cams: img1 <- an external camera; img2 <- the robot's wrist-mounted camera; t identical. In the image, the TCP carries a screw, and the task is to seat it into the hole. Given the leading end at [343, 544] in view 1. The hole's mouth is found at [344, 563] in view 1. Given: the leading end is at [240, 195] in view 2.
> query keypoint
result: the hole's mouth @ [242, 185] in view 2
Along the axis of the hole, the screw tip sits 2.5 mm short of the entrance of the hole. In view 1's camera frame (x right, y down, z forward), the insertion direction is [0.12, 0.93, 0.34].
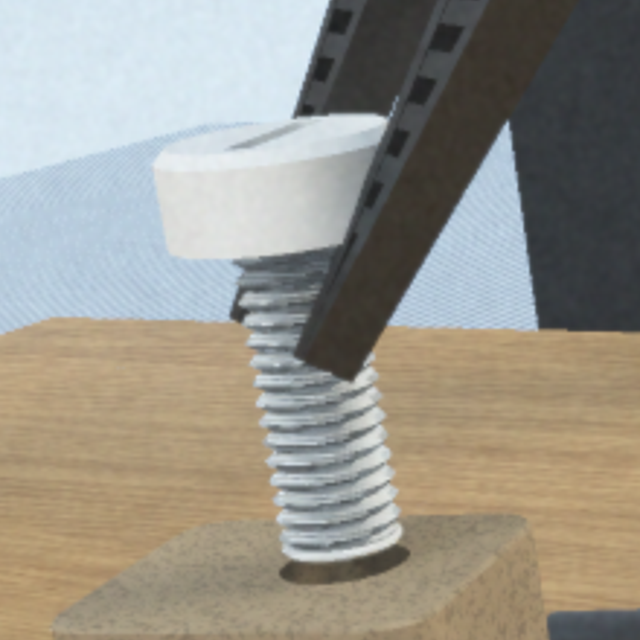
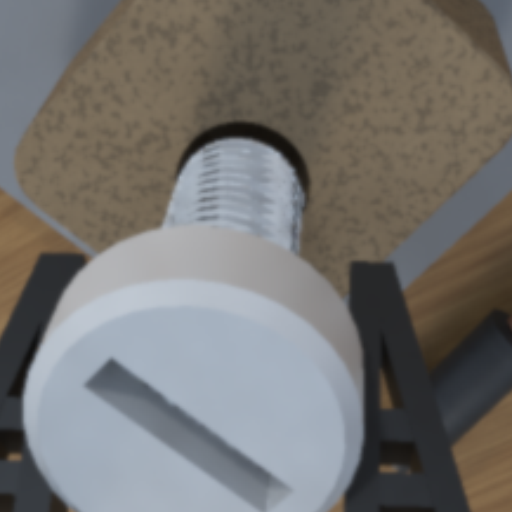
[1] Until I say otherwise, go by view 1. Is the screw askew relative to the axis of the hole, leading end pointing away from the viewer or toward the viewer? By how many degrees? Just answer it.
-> 0 deg
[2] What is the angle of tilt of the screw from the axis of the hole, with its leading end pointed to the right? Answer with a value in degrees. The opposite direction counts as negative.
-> 0
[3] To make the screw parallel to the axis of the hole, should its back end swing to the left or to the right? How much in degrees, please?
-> 0 deg
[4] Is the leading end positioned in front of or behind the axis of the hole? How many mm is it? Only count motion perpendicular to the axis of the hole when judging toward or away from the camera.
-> 0.1 mm in front
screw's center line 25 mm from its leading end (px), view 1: [311, 355]
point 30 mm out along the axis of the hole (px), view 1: [305, 336]
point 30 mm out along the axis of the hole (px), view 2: [219, 298]
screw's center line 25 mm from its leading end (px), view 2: [221, 290]
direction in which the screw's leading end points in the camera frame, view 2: [0.03, -0.52, 0.85]
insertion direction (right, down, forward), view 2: [0.03, -0.52, 0.85]
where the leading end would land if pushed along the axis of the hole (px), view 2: [241, 187]
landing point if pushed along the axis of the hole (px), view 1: [346, 562]
